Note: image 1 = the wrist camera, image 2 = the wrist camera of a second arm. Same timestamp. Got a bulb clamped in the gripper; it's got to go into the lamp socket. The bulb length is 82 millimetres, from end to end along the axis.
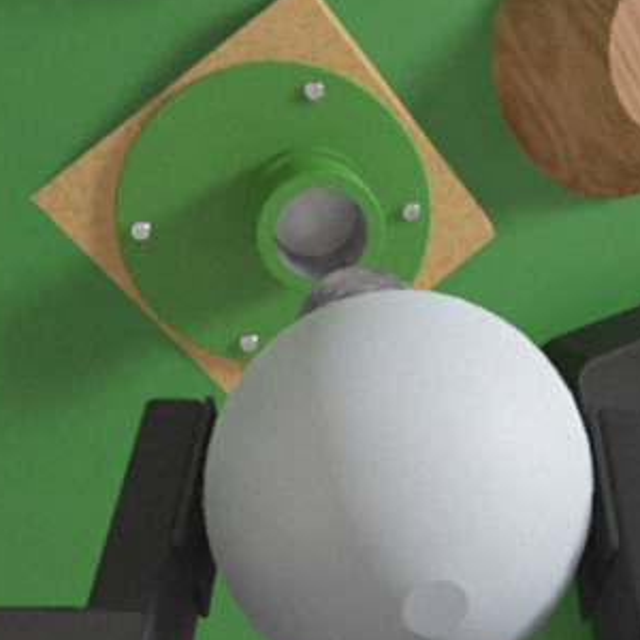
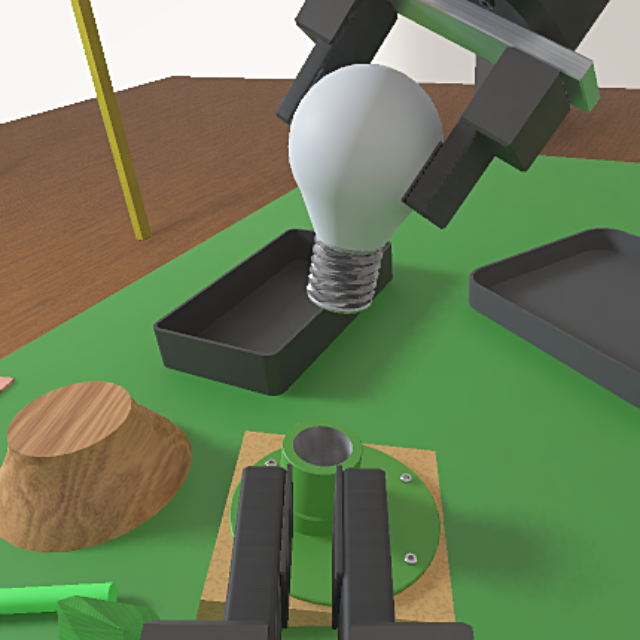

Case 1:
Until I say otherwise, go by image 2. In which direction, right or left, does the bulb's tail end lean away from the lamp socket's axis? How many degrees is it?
Right, 3.1°
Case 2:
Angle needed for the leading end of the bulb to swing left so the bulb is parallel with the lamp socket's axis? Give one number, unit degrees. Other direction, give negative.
-3.1
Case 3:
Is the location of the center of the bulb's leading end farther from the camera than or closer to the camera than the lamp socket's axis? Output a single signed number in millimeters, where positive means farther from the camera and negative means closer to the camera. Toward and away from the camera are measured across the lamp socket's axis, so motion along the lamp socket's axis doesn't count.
0
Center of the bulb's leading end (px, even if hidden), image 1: (358, 323)
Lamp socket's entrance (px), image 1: (321, 234)
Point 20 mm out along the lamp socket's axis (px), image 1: (329, 252)
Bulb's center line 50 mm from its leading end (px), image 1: (393, 452)
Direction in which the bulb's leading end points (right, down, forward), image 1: [-0.20, -0.29, 0.93]
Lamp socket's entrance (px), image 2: (322, 445)
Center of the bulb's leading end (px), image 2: (339, 297)
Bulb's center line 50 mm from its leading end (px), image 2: (362, 169)
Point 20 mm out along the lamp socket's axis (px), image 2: (326, 411)
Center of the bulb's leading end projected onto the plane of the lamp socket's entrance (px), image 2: (322, 446)
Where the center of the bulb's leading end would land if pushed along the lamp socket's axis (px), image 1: (320, 233)
